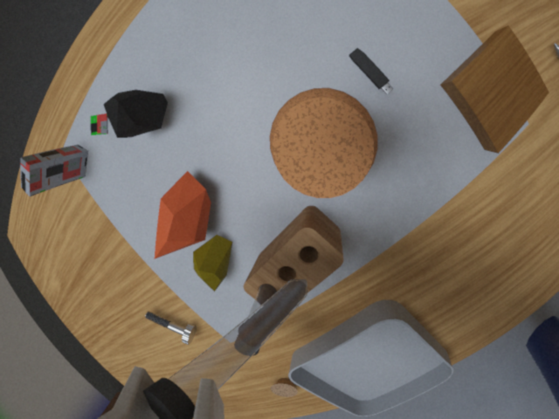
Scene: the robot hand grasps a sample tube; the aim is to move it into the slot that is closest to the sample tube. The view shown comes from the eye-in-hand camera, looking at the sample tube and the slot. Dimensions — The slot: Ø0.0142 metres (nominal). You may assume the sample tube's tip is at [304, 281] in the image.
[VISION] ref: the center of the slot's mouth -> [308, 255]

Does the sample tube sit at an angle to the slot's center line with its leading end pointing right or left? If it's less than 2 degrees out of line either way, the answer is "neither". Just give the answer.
Right

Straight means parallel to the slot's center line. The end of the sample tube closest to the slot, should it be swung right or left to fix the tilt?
It should be swung left.

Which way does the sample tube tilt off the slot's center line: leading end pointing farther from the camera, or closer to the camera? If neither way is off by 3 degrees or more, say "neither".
Farther

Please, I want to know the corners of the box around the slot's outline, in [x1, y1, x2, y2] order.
[299, 246, 318, 263]

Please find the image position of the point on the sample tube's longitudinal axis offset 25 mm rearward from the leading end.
[287, 299]

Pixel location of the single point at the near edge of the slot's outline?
[310, 246]

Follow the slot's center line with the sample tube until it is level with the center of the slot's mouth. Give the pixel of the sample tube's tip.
[308, 255]
